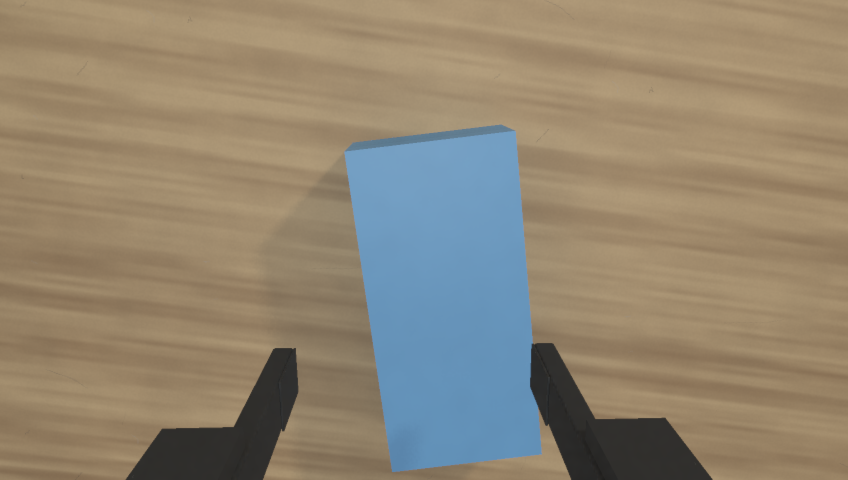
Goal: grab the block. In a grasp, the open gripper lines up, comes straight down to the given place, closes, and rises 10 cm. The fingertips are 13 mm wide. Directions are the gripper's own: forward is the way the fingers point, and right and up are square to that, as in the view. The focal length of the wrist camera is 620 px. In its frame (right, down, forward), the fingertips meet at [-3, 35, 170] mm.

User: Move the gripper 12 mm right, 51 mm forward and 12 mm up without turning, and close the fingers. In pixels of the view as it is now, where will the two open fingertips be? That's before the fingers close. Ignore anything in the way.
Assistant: [356, 272] and [538, 269]

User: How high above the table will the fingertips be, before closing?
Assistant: 11 mm

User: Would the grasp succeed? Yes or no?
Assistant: Yes
